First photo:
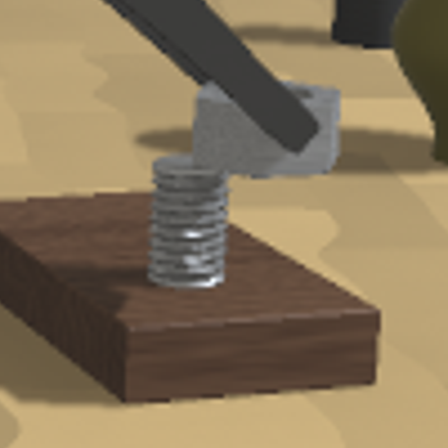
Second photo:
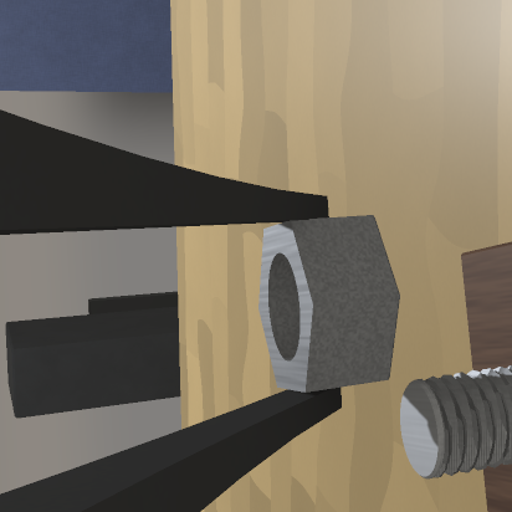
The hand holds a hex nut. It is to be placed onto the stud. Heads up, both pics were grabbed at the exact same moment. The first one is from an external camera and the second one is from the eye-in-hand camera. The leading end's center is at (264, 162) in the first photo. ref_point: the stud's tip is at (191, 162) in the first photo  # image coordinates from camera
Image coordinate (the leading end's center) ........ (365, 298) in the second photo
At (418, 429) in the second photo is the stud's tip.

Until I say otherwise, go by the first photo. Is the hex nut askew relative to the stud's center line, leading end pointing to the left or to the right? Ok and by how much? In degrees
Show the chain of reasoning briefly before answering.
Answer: Leading end at (264, 162)
10 mm back along its center line: (268, 94)
If it were straight, that would be at (268, 94)
The difference has a component of 0.3 px to the left
At about 7.17 px/mm, that's 0.3 / 7.17 = 0.0 mm
Its rear end leans asin(0.0 / 10) = 0° that way
Answer: 0 deg

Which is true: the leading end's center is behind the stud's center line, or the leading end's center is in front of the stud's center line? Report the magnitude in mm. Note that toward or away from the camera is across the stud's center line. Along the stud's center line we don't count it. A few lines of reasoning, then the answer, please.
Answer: The first photo: leading end at (264, 162), stud at (191, 162)
The second photo: leading end at (365, 298), stud at (418, 429)
Let g be the gap along the axis, d the offset away from the first photo's camera, and s the offset to the right in the first photo
s ≈ 10.5 mm
In the first photo it looks 0.3 mm out along the axis: 0.97 g + 0.23 d = 0.3
In the second photo it looks -16.5 mm across the axis (down is positive): 0.85 d - 0.52 s = -16.5
Solving: g = 3.4 mm, d = -13.0 mm
Answer: 13.0 mm in front
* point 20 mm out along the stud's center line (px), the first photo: (197, 30)
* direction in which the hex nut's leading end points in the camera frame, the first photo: [0.01, 0.96, 0.27]
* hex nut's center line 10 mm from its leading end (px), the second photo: (285, 306)
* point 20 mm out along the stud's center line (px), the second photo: (248, 458)
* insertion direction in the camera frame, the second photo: [0.87, -0.05, 0.49]
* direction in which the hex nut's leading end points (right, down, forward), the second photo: [0.87, -0.06, 0.49]
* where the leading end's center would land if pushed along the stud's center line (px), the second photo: (391, 295)
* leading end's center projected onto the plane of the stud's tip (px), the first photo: (263, 185)

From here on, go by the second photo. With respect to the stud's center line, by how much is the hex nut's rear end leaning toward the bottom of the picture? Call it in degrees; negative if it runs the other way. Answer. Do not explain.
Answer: +1
